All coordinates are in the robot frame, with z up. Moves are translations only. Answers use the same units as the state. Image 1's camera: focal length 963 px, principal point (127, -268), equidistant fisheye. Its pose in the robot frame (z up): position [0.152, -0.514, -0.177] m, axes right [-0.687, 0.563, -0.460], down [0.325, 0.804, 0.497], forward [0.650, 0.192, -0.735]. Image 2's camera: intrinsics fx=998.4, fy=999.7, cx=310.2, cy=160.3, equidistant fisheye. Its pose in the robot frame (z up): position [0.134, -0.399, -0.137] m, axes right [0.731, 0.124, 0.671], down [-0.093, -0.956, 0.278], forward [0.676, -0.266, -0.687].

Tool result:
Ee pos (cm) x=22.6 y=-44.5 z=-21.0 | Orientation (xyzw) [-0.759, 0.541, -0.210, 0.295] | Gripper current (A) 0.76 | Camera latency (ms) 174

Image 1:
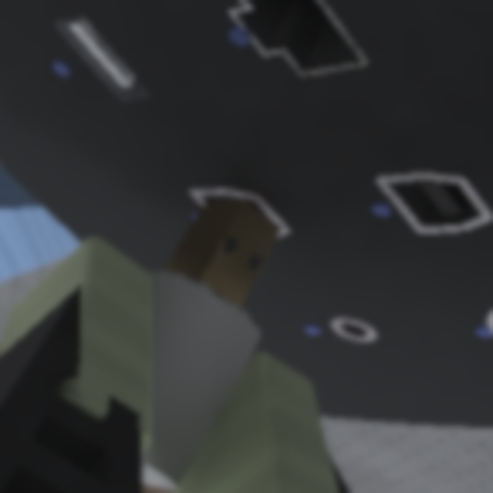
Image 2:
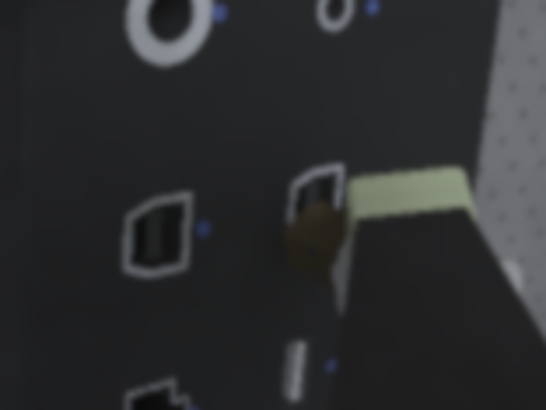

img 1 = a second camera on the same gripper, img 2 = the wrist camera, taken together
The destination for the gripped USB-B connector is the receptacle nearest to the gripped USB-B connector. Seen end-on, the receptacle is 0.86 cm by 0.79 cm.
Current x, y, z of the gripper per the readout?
x=22.6 y=-44.5 z=-21.0
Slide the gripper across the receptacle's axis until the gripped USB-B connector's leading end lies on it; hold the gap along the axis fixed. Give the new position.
x=23.0 y=-44.2 z=-21.0
